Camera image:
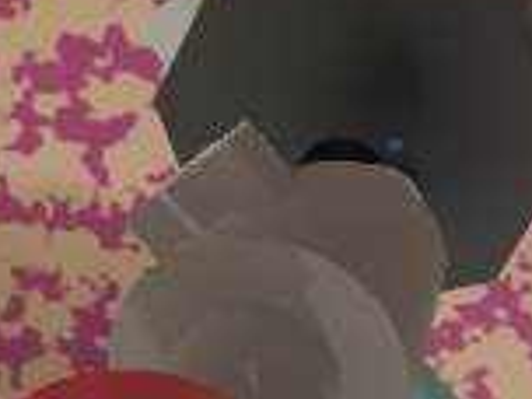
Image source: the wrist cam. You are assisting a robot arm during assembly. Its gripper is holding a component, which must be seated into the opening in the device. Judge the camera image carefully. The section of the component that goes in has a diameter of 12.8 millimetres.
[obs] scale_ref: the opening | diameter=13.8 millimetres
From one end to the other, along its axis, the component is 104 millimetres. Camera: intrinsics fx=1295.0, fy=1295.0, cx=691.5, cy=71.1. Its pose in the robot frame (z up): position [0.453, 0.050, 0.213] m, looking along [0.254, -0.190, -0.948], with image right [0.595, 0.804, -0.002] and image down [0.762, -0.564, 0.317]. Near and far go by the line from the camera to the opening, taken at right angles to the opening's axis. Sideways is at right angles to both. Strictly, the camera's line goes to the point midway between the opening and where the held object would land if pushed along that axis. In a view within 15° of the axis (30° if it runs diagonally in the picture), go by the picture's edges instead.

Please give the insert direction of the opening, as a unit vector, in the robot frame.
[0.00, 0.00, -1.00]
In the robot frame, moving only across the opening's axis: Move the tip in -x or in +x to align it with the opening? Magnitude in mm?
-x, 5.3 mm
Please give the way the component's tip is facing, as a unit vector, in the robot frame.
[0.04, 0.02, -1.00]
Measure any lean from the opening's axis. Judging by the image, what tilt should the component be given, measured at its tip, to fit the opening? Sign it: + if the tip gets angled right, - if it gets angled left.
-3°
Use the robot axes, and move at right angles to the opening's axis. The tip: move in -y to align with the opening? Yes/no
Yes
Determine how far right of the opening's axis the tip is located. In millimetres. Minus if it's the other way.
6.0
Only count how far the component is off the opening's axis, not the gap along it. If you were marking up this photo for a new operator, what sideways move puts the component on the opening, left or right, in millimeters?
Left, 6.0 mm
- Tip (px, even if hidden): (380, 205)
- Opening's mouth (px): (343, 182)
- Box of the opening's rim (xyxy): [295, 137, 392, 226]
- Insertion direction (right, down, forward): [0.00, -0.32, 0.95]
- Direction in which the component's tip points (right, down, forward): [0.04, -0.29, 0.96]
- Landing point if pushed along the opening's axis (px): (383, 199)
